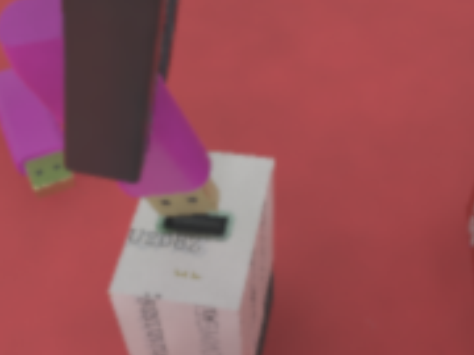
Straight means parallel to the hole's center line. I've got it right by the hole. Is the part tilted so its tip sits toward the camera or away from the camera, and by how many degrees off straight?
Tip away from the camera, 11°
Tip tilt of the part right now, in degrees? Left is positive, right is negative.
-16°
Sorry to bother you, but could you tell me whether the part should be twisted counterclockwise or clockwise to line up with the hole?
Clockwise
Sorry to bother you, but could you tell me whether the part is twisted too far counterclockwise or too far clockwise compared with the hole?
Counterclockwise
